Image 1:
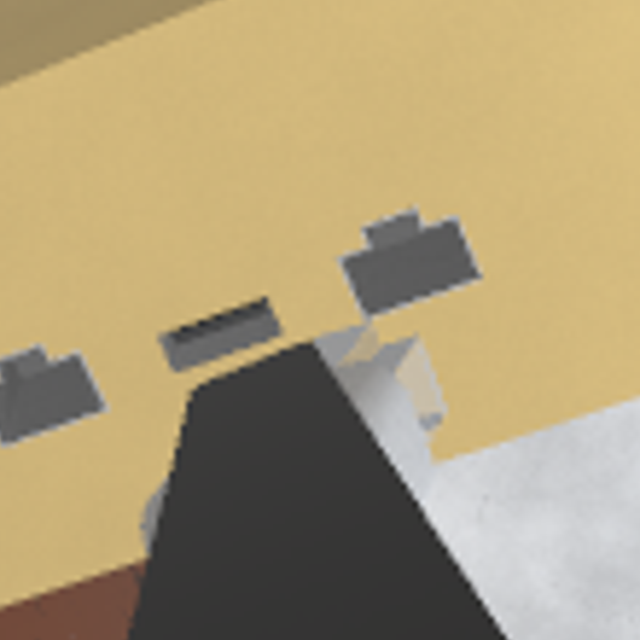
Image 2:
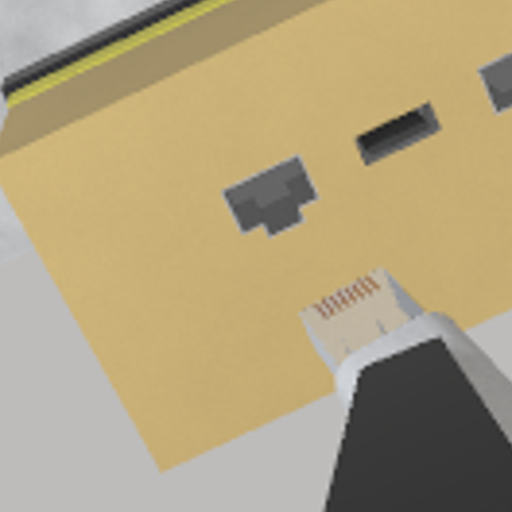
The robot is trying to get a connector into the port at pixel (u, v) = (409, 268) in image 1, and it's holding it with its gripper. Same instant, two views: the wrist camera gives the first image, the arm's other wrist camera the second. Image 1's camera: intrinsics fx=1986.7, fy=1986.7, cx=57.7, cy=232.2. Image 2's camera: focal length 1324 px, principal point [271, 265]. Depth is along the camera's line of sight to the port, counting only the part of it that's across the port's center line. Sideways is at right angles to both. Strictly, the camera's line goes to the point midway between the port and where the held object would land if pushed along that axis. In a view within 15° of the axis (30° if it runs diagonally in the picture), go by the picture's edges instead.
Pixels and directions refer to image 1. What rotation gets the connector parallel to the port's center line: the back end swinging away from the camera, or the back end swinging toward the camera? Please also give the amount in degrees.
Hard to tell from this view: probably between 7.0° toward and 21.0° away. A closer look or another angle would help.

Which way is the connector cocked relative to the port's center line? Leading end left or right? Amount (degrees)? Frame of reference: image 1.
Can't tell exactly from this view: probably between 5.0° left and 23.0° right. A closer look or another angle would help.

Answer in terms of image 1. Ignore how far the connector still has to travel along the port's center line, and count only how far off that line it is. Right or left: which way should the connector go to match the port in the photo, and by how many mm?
Right, 4.7 mm

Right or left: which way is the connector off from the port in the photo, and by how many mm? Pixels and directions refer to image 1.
Left, 4.7 mm

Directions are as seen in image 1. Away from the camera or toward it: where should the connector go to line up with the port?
Away from it

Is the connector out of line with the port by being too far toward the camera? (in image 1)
Yes

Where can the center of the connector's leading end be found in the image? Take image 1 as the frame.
[367, 390]

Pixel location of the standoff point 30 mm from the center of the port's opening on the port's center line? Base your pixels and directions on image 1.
[427, 415]

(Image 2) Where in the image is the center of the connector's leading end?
[348, 308]

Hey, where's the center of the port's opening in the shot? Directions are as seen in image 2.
[270, 194]

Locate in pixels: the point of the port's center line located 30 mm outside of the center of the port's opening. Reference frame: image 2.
[297, 256]

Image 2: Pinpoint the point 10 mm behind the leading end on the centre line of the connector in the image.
[382, 349]

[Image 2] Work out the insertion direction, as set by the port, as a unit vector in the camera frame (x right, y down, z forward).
[-0.11, -0.31, 0.94]

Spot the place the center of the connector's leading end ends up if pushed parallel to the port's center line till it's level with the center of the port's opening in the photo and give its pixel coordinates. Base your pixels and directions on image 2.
[308, 227]

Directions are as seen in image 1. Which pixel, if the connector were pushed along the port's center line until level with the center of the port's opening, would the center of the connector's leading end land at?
[356, 218]

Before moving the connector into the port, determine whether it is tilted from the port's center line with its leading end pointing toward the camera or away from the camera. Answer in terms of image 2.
toward
